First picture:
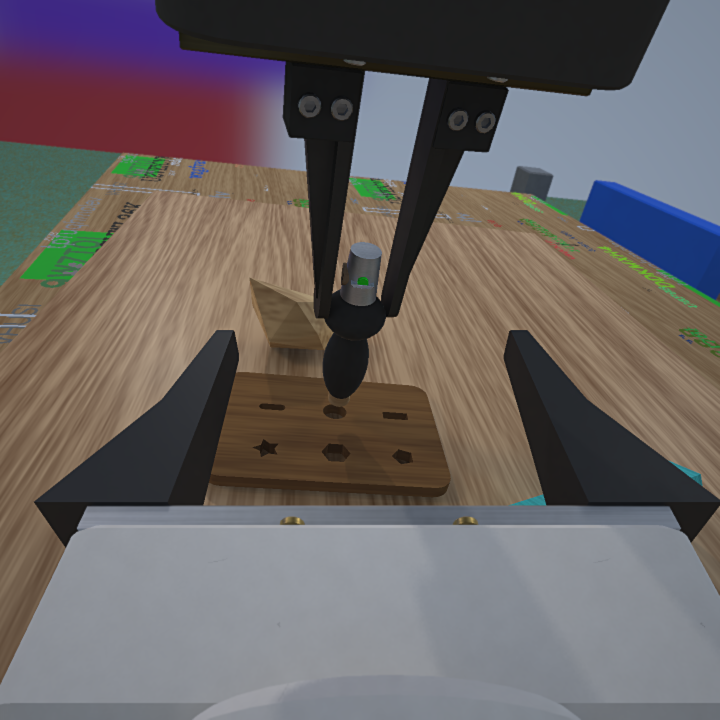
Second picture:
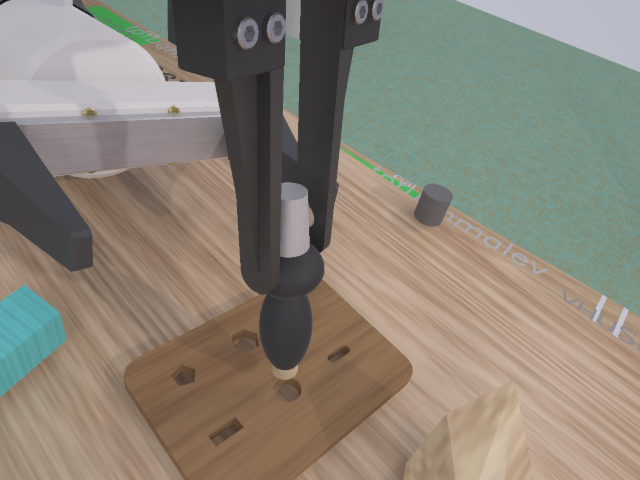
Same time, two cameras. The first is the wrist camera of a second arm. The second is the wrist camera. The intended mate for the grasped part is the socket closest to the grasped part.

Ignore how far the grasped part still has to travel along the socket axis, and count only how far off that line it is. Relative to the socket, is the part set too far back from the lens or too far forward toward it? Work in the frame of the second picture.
Too far back from the lens, 1 mm.
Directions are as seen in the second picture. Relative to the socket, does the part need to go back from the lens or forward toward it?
Forward toward the lens, 1 mm.
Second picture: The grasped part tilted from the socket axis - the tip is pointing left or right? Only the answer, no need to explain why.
right
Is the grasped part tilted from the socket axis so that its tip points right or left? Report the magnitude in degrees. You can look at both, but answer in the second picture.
right, 9°
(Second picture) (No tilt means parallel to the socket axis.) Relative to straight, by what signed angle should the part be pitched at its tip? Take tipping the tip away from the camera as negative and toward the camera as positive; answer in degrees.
-6°
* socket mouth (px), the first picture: x=334, y=411
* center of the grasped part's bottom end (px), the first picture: x=338, y=398
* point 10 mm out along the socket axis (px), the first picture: x=337, y=392
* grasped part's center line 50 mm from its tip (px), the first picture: x=356, y=303
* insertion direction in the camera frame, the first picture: [-0.14, 0.84, 0.52]
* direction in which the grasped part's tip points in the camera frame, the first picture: [-0.15, 0.73, 0.67]
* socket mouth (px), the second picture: x=287, y=389
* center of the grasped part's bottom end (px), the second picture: x=284, y=370
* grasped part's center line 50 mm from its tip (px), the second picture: x=287, y=255
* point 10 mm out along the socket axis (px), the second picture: x=291, y=373
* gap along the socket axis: 9 mm
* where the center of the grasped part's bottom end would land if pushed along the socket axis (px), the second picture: x=281, y=383
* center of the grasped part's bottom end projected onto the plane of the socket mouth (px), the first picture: x=336, y=415
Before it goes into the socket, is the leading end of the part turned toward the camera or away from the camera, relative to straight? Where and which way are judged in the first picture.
away
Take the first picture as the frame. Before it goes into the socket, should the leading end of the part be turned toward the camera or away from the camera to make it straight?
toward
